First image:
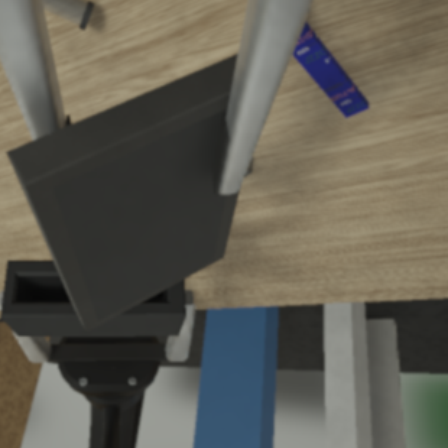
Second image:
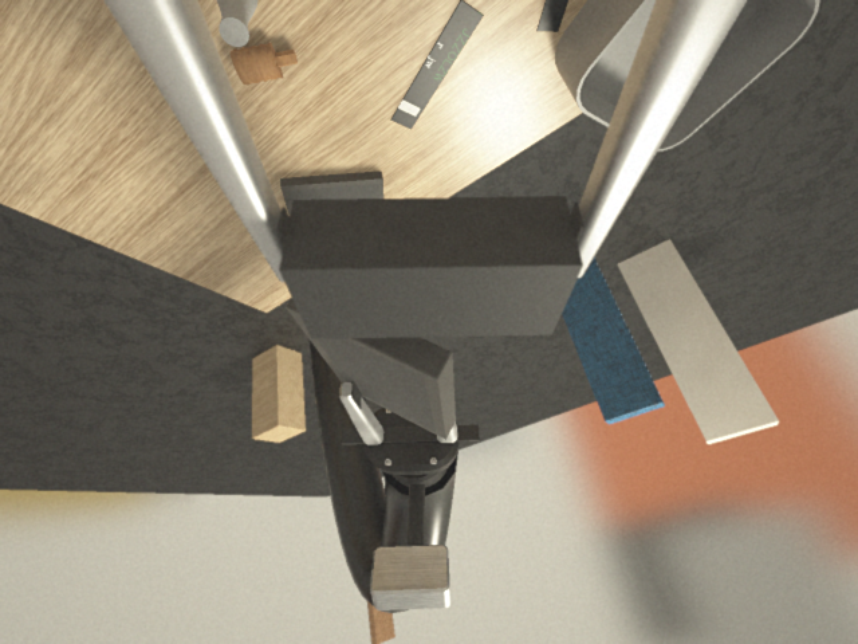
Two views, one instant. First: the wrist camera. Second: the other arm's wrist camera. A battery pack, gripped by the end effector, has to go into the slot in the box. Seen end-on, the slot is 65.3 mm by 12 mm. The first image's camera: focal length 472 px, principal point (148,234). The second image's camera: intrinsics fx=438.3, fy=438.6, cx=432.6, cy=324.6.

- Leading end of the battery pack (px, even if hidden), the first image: (151,283)
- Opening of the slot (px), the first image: (92,287)
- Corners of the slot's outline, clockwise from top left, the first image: (17,274), (167,274), (167,300), (14,301)
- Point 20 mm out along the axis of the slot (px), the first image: (88,270)
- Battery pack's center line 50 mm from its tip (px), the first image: (147,218)
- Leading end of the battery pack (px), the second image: (365,327)
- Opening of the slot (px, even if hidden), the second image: (434,306)
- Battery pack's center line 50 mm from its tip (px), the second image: (386,375)
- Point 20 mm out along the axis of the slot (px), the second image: (434,335)
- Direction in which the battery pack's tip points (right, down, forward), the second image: [-0.06, -0.45, -0.89]
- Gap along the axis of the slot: 10.6 mm
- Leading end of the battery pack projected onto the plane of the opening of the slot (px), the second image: (361,311)
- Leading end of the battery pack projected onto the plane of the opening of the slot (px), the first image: (150,291)
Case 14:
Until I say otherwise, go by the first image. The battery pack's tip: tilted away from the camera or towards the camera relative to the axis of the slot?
Towards
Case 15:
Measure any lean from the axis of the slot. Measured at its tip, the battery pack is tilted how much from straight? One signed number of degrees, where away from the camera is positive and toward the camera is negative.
-5°
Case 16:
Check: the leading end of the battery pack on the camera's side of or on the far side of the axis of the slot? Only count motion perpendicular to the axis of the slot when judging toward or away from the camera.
Camera's side
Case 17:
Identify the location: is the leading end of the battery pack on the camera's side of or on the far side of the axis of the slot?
Camera's side
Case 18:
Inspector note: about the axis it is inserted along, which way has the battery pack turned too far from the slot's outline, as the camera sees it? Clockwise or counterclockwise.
counterclockwise
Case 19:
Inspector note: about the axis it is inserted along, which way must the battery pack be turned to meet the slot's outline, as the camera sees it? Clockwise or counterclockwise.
clockwise
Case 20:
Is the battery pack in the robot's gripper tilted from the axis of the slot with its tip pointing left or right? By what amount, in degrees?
Right, 3°
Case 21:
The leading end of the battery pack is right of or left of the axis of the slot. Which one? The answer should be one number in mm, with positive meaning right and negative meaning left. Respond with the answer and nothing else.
+24.9
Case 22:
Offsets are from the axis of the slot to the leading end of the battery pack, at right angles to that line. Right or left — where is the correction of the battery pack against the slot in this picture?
Left
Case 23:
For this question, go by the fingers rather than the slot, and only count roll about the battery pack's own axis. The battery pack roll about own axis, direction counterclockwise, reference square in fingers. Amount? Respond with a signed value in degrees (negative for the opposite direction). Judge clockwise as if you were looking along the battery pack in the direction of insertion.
+29
